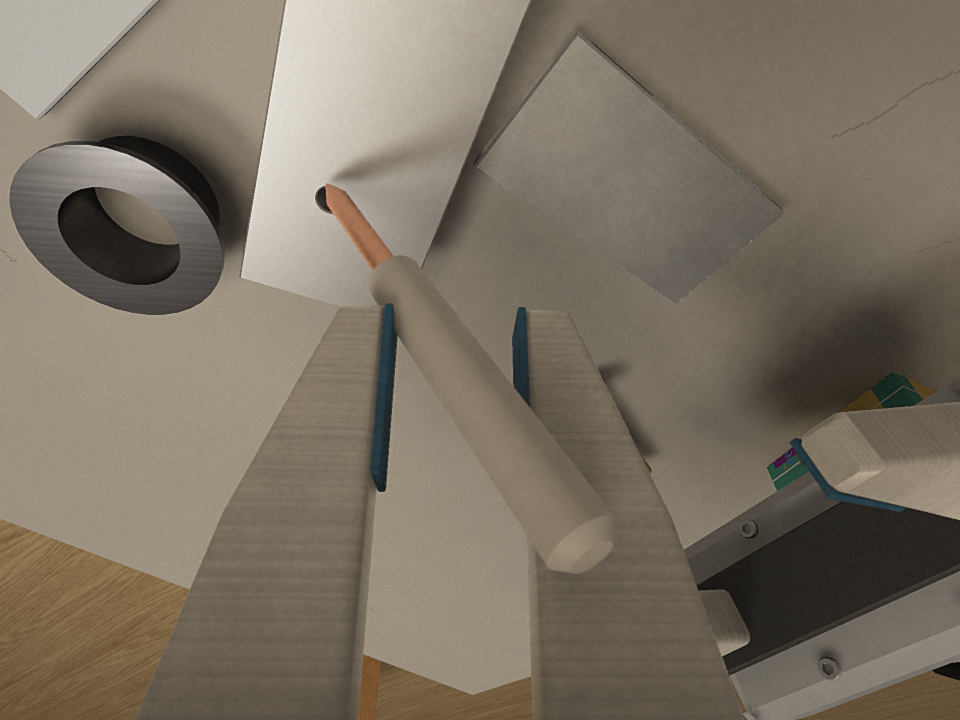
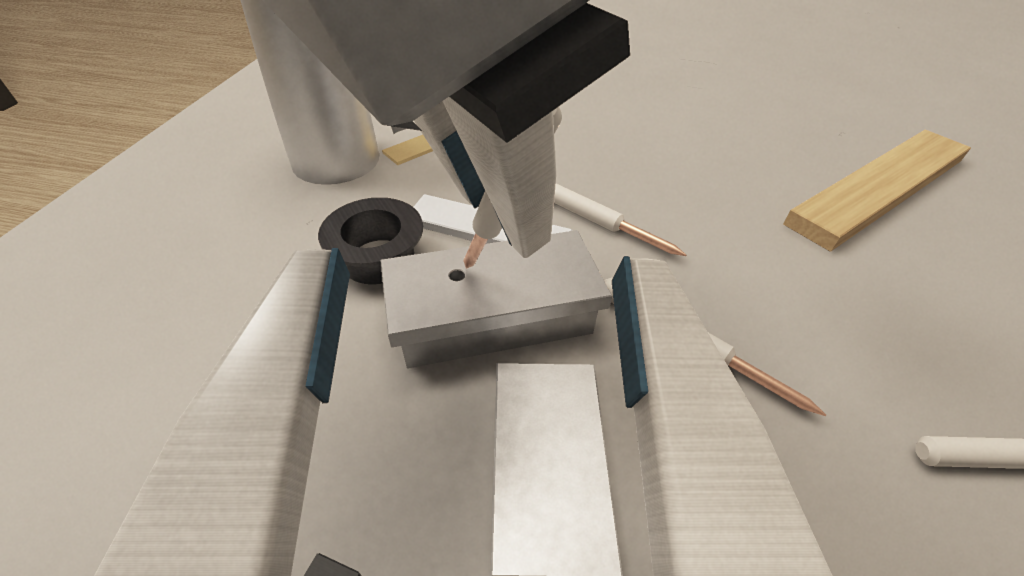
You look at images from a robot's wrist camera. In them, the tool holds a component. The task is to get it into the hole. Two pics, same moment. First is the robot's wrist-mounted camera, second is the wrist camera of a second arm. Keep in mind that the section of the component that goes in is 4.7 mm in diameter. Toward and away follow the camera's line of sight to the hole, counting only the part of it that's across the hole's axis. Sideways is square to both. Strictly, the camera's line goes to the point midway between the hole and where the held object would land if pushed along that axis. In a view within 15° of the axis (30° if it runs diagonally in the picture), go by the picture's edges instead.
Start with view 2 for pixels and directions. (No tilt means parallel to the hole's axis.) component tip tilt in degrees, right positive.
-11
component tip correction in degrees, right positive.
11
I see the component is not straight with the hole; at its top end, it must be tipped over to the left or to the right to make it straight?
It must be tipped to the left.
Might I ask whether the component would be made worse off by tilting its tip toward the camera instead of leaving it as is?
No
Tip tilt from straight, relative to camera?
25° away from the camera.
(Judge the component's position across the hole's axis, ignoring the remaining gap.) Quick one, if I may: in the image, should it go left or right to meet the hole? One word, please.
left
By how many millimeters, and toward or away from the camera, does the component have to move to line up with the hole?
2.1 mm toward the camera.
